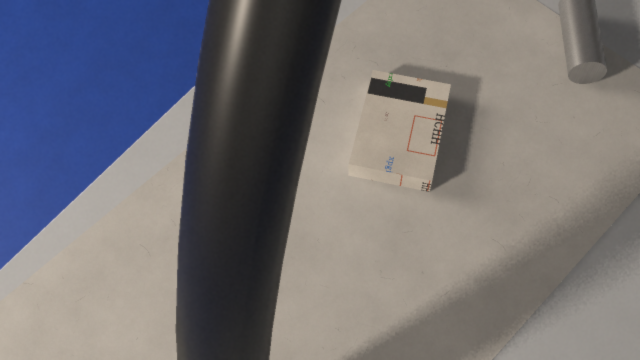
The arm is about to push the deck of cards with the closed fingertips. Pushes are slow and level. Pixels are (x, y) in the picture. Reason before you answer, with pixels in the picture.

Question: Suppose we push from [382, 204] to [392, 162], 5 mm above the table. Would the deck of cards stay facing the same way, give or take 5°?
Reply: Center of mass: [400, 129]
Looking along the push, its line passes 1 mm left of the center of mass.
That leaves almost no lever to turn it.
Answer: Yes
